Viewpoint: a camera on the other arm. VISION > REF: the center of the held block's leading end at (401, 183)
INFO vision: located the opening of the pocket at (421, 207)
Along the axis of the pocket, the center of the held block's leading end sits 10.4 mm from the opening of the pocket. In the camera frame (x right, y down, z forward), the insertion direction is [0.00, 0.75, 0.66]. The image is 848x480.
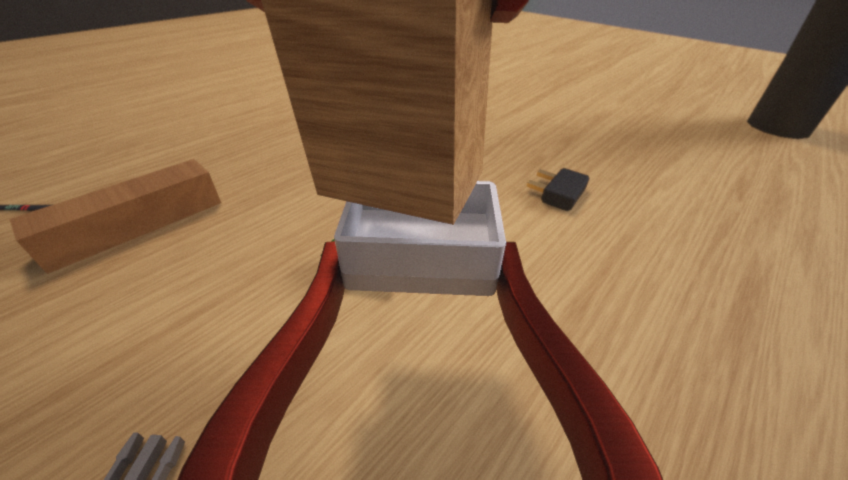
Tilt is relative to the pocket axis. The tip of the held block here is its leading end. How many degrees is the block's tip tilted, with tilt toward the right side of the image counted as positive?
3°
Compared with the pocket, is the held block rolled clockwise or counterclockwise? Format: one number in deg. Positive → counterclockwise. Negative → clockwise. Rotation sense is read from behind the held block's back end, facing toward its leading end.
-20
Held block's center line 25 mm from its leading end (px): (394, 116)
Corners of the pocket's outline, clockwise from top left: (359, 180), (489, 184), (499, 241), (340, 235)
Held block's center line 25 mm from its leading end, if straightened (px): (398, 116)
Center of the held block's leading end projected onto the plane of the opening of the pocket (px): (402, 207)
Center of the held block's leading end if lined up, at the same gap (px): (421, 184)
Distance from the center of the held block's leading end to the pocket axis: 7 mm
